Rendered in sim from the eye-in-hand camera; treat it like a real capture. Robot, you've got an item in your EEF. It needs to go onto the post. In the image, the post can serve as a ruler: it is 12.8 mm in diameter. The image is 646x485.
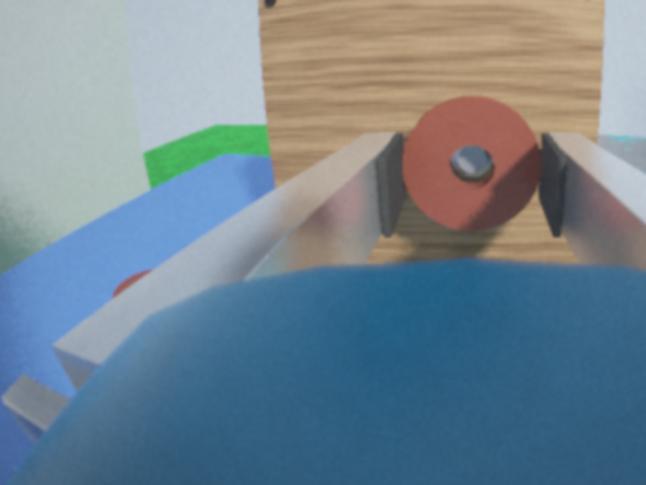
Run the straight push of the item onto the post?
Yes. It's lined up and straight, so push it straight on.
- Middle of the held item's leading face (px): (472, 162)
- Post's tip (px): (472, 159)
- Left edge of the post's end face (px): (457, 159)
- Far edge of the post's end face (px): (472, 172)
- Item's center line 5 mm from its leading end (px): (472, 167)
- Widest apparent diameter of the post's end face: 29 px
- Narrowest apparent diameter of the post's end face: 27 px
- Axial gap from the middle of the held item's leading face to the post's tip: 3.4 mm
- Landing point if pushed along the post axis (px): (472, 159)
